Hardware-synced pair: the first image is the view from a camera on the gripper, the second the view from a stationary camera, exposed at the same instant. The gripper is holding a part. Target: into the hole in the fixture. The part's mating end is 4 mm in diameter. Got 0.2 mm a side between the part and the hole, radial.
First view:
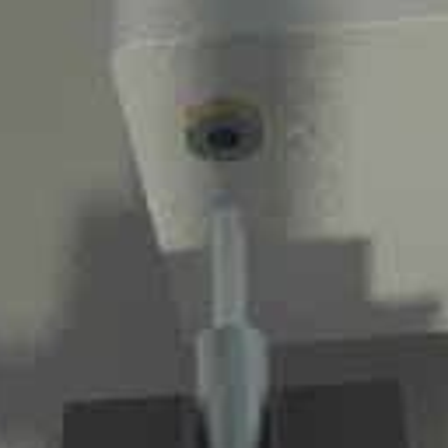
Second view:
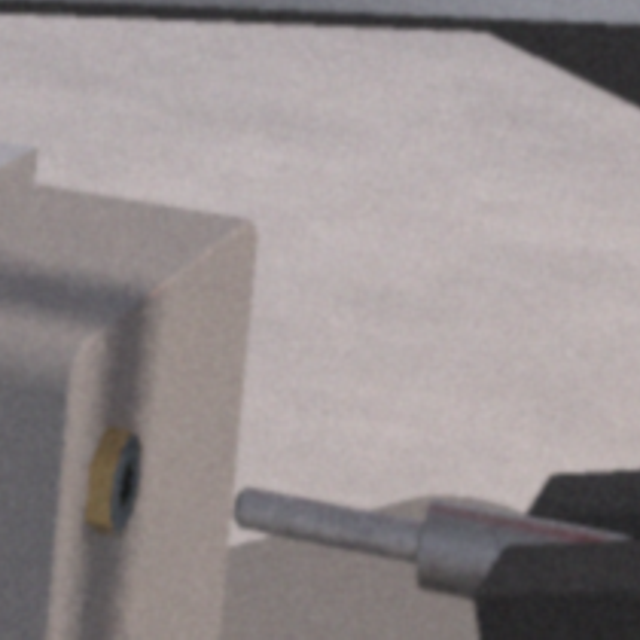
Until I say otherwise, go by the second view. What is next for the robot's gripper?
It's lined up and straight, so guide it straight in.
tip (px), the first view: (227, 212)
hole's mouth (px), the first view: (224, 138)
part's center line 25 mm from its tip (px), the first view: (233, 397)
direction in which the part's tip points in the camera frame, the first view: [-0.04, -0.92, 0.39]
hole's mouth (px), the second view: (126, 484)
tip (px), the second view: (237, 506)
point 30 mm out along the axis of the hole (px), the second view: (438, 546)
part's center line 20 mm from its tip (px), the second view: (449, 548)
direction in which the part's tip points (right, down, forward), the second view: [-0.92, -0.12, 0.36]
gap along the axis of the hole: 11.0 mm
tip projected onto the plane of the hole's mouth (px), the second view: (126, 483)
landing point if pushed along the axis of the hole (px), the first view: (224, 138)
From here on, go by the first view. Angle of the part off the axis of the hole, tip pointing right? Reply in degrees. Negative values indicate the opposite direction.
0
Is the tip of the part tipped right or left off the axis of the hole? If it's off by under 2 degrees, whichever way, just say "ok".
ok
